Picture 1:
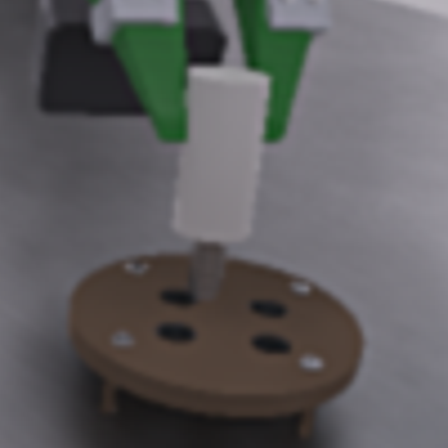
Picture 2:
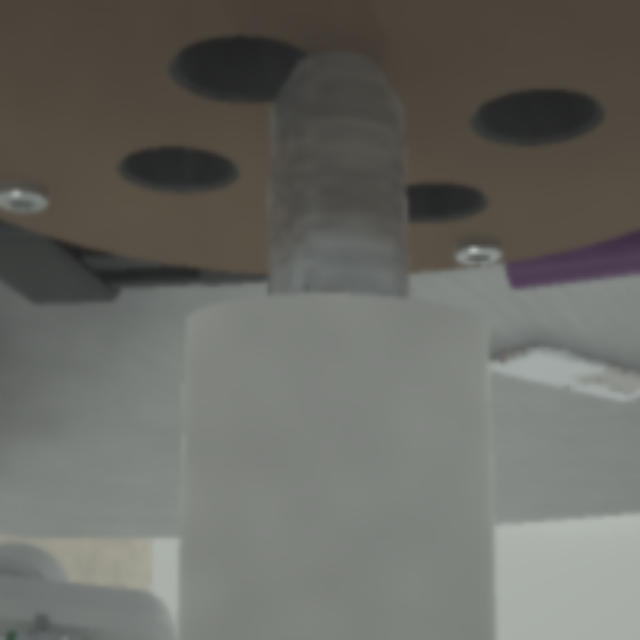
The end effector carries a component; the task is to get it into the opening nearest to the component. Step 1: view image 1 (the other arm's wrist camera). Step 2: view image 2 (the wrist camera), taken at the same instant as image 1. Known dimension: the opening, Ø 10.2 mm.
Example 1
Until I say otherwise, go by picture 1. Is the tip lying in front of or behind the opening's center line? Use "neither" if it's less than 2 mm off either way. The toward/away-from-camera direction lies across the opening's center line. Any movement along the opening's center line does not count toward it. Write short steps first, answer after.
Picture 1: tip at (202, 295), opening at (179, 297)
Picture 2: tip at (336, 71), opening at (243, 71)
Let g be the gap along the axis, d the offset away from picture 1's camera, and s the offset to the right in picture 1
s ≈ 6.5 mm
In picture 1 it looks 1.3 mm out along the axis: 0.9 g + 0.43 d - 0.01 s = 1.3
In picture 2 it looks -0.2 mm out along the axis: 0.89 g - 0.43 d + 0.13 s = -0.2
Solving: g = 0.2 mm, d = 2.8 mm
Answer: behind

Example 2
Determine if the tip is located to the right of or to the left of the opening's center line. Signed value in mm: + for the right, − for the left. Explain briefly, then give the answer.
Tip at (202, 295), opening at (179, 297)
Gap along the axis ≈ 0.1 mm
Pushed straight in, it lands at (202, 295)
Its miss has a component of 23.1 px to the right
Scale that way ≈ 3.57 px/mm
Offset = 23.1 / 3.57 = 6.5 mm
Answer: 6.5

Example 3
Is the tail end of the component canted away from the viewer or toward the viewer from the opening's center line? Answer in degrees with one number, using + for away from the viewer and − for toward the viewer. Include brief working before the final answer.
If it were straight, the component would be seen about 65° from end-on
It's seen about 65° from end-on
Its tail end leans 65 - 65 = 0°
Answer: 0
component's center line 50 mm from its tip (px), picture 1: (224, 124)
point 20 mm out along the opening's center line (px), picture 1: (187, 230)
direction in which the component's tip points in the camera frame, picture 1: [-0.03, 0.87, 0.49]
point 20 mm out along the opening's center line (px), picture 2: (237, 330)
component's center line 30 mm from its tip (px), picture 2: (339, 475)
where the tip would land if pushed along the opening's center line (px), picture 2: (336, 69)
